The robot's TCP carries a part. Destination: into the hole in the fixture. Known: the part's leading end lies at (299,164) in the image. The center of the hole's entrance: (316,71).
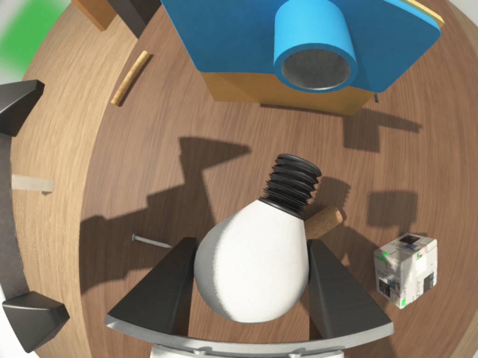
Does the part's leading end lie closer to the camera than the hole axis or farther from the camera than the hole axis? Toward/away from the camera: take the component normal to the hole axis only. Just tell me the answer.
Farther
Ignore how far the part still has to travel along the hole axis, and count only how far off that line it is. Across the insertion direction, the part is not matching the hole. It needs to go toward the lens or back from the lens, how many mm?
Toward the lens, 36.6 mm.
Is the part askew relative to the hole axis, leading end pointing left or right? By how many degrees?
18° right
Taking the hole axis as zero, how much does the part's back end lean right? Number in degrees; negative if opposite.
-18
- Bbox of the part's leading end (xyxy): [279, 153, 320, 173]
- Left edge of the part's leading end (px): (279,156)
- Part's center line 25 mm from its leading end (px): (280,208)
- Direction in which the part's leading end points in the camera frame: [0.42, -0.91, 0.06]
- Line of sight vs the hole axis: 53°
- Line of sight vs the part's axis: 75°
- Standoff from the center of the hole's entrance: 30.6 mm
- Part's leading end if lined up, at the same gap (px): (318,145)
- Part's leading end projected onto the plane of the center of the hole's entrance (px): (301,110)
